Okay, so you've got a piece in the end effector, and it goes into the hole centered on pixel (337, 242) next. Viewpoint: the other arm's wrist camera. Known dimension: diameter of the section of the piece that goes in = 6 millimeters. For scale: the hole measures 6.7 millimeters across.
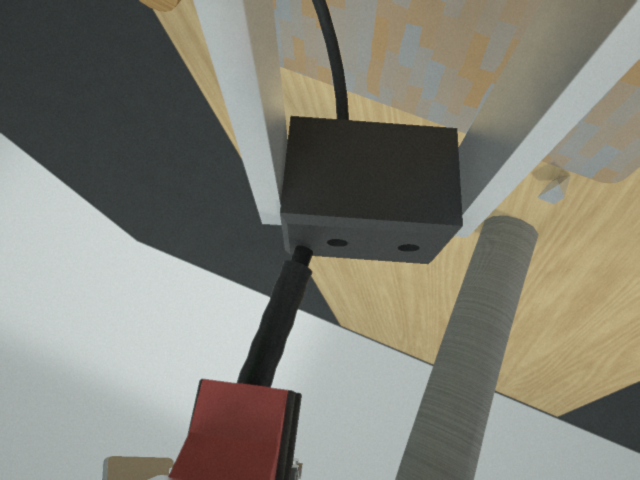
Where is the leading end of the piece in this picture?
(304, 249)
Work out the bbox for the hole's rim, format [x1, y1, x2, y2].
[326, 238, 348, 246]
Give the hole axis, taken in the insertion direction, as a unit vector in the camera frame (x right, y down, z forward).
[0.06, -0.93, 0.36]
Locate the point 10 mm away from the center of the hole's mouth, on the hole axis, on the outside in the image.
(335, 274)
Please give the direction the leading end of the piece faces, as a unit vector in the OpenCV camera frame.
[0.32, -0.87, 0.38]
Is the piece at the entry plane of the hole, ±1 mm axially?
yes
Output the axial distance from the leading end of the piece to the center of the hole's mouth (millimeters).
0.9 mm
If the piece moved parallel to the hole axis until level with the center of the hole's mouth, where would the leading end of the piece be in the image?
(304, 247)
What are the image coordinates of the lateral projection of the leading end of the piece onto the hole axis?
(337, 245)
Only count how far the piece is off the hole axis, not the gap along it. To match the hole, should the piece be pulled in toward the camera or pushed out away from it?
Pulled in
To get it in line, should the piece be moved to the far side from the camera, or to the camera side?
To the camera side, 5.8 mm.
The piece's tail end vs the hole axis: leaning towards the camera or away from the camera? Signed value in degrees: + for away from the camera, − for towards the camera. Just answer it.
-2
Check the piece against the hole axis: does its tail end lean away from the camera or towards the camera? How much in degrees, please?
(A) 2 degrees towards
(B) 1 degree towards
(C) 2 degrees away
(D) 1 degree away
A
